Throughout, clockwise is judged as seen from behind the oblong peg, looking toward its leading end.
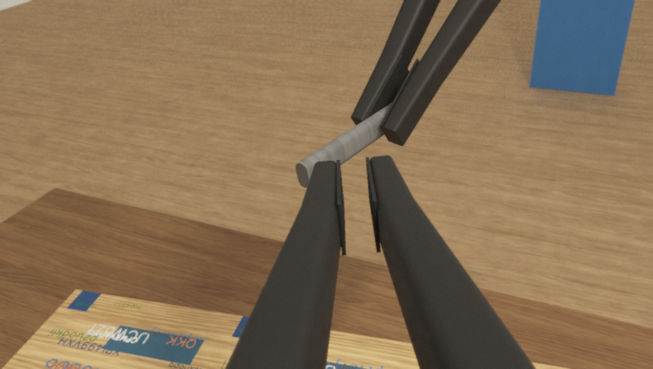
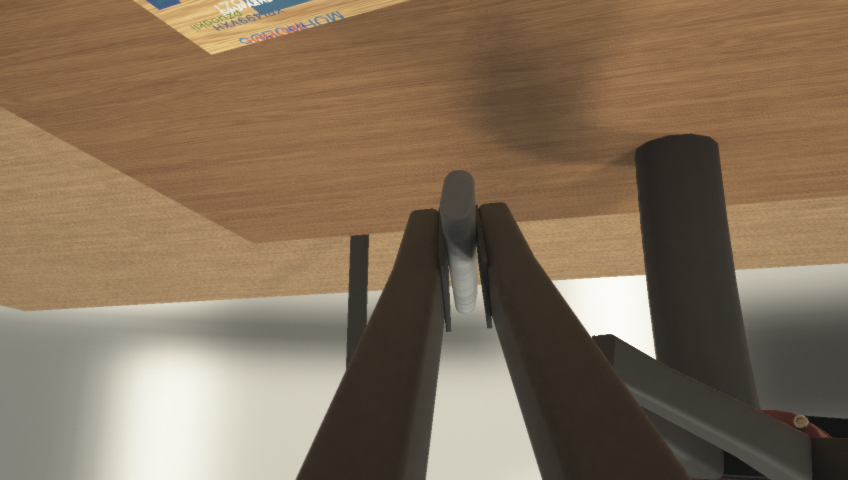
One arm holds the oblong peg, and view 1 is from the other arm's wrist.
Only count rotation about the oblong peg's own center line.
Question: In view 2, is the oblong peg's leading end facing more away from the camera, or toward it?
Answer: Away
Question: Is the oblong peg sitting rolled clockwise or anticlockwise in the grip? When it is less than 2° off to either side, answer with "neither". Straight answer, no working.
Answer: Clockwise
